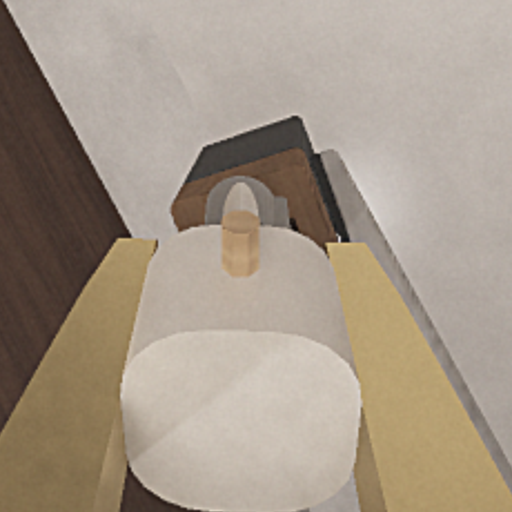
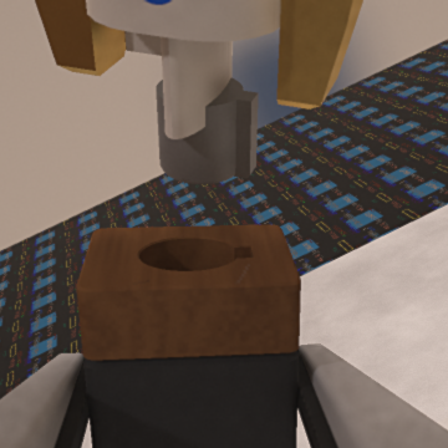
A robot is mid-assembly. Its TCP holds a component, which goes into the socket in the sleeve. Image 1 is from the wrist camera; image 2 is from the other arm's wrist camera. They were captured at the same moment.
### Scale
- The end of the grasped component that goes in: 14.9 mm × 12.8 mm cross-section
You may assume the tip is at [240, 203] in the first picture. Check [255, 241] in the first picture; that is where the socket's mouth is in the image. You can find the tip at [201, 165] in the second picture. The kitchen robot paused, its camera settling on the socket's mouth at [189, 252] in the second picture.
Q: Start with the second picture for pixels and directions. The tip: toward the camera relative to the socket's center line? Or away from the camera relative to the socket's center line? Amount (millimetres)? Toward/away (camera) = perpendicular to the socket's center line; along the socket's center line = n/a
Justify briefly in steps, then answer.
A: The second picture: tip at [201, 165], socket at [189, 252]
The first picture: tip at [240, 203], socket at [255, 241]
Let g be the gap along the axis, d the offset away from the second picture's camera, and s the offset to the right in the second picture
s ≈ 2.2 mm
In the second picture it looks 13.6 mm out along the axis: 0.94 g + 0.34 d = 13.6
In the first picture it looks -6.0 mm out along the axis: 0.45 g - 0.79 d - 0.42 s = -6.0
Solving: g = 10.1 mm, d = 12.2 mm
So: away, 12.2 mm

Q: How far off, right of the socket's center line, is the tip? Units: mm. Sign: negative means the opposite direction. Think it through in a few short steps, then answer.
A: Tip at [201, 165], socket at [189, 252]
Gap along the axis ≈ 10.0 mm
Pushed straight in, it lands at [202, 226]
Its miss has a component of 14.4 px right
Scale that way ≈ 6.5 px/mm
Offset = 14.4 / 6.5 = 2.2 mm
So: 2.2

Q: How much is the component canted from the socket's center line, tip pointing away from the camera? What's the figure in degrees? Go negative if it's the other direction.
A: 14

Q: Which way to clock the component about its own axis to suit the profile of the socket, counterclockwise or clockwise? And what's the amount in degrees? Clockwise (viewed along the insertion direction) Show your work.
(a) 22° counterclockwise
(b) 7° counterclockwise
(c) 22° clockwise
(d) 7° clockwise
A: Across its tip, its midline runs from [159, 158] to [244, 172]
Matched to the socket, that would run from [155, 165] to [246, 164]
So it's rolled about 22° clockwise
So: a

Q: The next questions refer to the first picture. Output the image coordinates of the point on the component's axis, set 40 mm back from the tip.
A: [239, 413]

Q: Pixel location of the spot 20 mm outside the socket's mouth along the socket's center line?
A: [247, 296]

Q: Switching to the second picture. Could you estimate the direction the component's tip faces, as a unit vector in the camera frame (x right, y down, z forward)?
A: [-0.04, 0.78, 0.62]

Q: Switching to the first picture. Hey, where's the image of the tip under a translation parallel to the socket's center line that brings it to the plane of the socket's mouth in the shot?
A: [245, 184]

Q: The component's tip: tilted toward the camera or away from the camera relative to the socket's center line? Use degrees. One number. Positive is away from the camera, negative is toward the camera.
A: -12

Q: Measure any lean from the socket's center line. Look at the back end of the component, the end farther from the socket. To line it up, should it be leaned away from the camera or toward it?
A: Toward it
